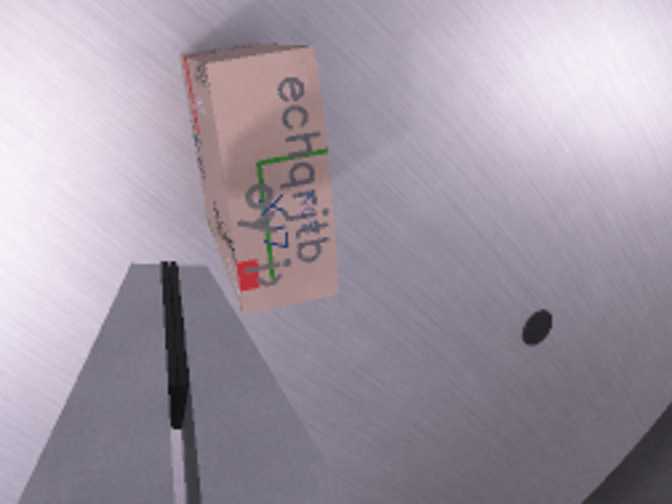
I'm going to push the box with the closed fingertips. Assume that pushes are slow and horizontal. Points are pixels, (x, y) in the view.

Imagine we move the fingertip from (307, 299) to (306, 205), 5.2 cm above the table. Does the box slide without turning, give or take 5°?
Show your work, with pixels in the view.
In the view, it goes mostly up.
The center of mass is at (250, 157). Projected to the push's height, it's at (256, 163).
The push's line passes right of the center of mass.
Pushing up, right of the center of mass, turns it counterclockwise.
Answer: No.
